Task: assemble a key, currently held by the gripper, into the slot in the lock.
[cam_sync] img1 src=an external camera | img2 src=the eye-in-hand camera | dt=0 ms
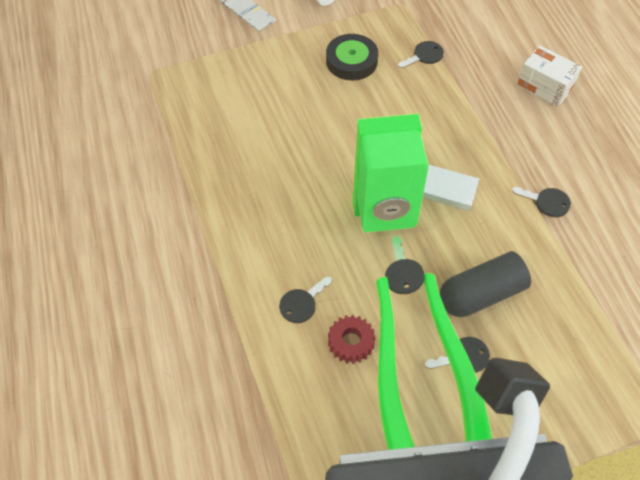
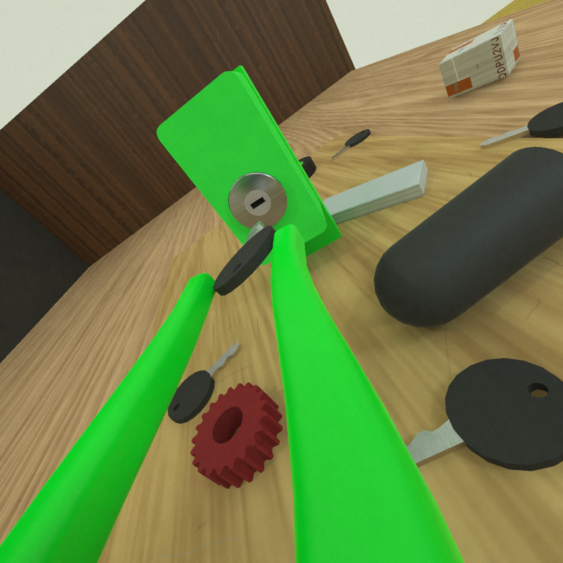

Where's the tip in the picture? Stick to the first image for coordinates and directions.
(396, 236)
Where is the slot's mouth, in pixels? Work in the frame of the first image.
(391, 210)
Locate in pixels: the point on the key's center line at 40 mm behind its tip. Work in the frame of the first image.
(405, 282)
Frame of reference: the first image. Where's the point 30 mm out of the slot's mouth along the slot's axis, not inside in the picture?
(398, 244)
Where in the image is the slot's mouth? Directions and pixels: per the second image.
(257, 203)
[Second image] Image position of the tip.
(258, 225)
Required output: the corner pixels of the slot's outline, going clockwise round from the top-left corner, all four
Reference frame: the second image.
(249, 204), (262, 196), (265, 201), (253, 209)
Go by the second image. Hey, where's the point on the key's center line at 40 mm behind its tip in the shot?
(242, 266)
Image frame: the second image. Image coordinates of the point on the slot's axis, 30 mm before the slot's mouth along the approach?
(253, 228)
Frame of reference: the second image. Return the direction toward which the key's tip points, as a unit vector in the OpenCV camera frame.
[0.06, -0.48, 0.87]
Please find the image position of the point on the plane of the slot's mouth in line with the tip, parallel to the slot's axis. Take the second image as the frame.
(260, 207)
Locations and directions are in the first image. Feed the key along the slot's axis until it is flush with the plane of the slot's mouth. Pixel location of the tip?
(391, 212)
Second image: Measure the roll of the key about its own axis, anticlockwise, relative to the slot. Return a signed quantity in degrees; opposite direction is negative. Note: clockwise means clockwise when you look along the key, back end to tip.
11
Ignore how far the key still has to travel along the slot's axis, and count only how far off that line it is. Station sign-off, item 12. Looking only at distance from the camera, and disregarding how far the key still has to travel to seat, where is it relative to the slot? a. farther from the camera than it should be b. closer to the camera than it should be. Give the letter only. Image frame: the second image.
a
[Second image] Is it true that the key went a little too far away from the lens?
Yes
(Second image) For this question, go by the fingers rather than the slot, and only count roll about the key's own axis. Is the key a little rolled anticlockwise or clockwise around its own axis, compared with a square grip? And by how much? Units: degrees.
Anticlockwise, 14°
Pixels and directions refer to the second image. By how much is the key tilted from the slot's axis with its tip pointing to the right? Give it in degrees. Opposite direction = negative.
4
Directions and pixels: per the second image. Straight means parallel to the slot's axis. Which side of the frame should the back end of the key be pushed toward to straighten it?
Right
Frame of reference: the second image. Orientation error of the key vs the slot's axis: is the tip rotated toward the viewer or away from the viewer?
Away
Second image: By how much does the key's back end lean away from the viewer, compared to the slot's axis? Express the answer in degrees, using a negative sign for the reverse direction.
-4
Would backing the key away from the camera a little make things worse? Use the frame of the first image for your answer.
Yes
